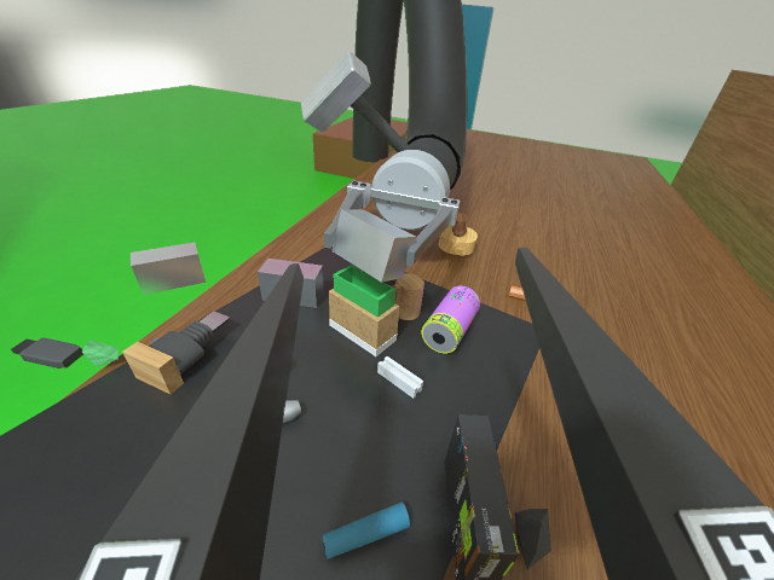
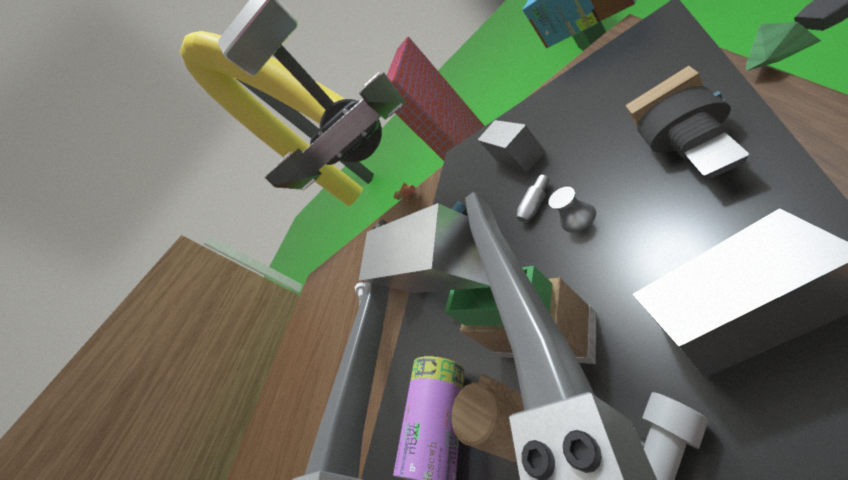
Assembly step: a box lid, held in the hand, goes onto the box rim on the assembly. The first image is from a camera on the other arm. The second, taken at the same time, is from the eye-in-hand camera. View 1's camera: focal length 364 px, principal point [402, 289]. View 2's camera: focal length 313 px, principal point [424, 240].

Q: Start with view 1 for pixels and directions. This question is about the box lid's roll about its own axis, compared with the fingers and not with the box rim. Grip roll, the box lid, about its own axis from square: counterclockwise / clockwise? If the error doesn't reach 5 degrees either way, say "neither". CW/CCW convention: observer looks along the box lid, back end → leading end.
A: Clockwise

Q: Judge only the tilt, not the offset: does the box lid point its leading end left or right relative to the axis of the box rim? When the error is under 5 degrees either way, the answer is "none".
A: Left

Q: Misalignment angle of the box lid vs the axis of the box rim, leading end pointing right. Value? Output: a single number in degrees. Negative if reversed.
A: -13

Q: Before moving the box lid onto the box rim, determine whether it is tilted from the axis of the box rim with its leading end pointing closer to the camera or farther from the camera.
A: Closer

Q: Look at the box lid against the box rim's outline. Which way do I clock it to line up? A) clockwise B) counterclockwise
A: B

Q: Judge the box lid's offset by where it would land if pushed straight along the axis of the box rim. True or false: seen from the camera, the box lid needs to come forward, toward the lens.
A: False
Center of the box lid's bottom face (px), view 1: [366, 264]
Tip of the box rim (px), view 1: [364, 281]
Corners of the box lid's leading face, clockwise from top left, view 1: [331, 251], [354, 249], [402, 278], [381, 282]
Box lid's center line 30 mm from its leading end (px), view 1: [376, 227]
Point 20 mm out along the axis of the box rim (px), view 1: [364, 260]
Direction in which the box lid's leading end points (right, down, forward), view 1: [-0.29, 0.87, 0.39]
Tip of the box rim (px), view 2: [485, 291]
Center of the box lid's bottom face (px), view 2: [451, 264]
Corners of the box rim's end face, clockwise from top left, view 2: [453, 278], [533, 265], [528, 307], [444, 312]
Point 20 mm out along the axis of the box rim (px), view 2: [459, 271]
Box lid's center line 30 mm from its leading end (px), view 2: [399, 248]
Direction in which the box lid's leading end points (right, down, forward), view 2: [0.77, 0.27, 0.57]
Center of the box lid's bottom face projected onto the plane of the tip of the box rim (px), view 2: [477, 285]
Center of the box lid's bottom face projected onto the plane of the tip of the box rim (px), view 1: [365, 286]

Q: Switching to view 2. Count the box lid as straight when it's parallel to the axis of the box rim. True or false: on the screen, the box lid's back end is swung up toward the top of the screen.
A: False

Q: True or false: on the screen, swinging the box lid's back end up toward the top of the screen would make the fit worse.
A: False
